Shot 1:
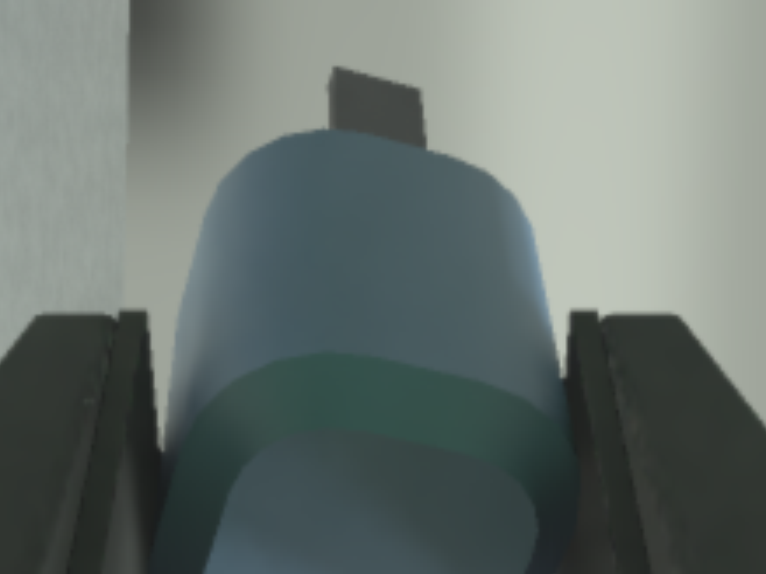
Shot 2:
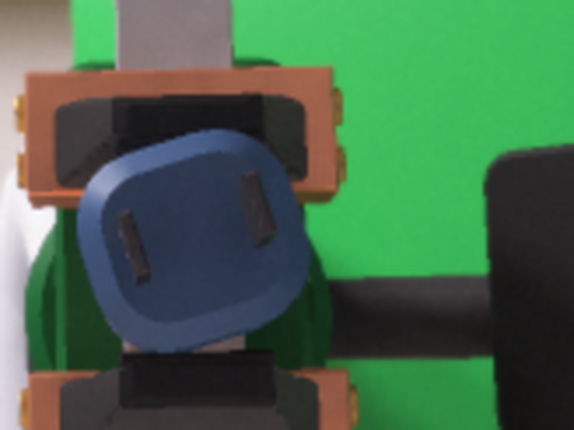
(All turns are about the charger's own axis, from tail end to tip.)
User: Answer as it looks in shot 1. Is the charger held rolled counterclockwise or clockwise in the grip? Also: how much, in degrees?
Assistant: clockwise, 16°
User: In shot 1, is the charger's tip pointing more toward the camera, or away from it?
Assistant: away
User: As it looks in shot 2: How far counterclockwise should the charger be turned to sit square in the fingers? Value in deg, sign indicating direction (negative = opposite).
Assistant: -16
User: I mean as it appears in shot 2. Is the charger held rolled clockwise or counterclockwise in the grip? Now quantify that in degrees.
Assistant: counterclockwise, 16°
